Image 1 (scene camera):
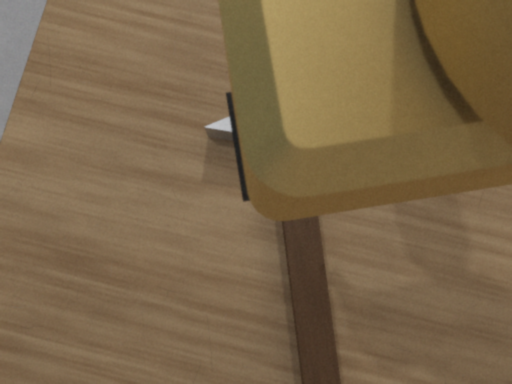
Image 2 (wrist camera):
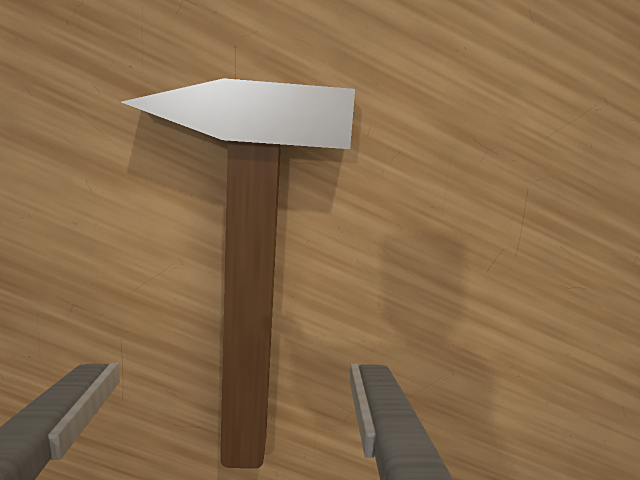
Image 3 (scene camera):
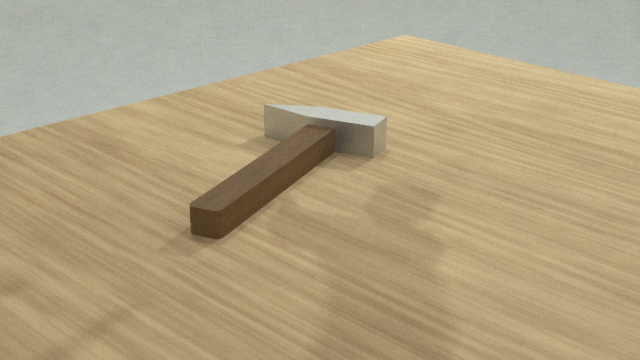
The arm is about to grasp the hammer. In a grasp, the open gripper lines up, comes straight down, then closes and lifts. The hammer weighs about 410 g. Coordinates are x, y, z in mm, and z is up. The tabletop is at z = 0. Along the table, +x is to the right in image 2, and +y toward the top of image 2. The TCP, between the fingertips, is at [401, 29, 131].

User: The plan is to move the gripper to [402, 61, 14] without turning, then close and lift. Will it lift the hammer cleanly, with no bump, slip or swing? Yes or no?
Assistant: Yes

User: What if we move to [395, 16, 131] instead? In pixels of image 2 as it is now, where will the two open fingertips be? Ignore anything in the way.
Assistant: [98, 428] and [322, 427]

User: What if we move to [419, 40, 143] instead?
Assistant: [186, 347] and [453, 348]
